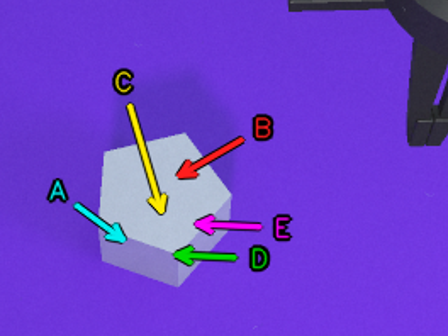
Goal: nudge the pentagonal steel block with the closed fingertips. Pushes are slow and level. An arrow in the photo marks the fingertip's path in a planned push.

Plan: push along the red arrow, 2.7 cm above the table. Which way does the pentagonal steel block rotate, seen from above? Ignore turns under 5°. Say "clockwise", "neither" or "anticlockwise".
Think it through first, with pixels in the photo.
The push goes from (241, 139) to (180, 175).
In the photo, it goes mostly left.
The center of mass is at (159, 209).
The push's line passes above the center of mass.
Pushing left, above the center of mass, turns it counterclockwise.
Answer: anticlockwise
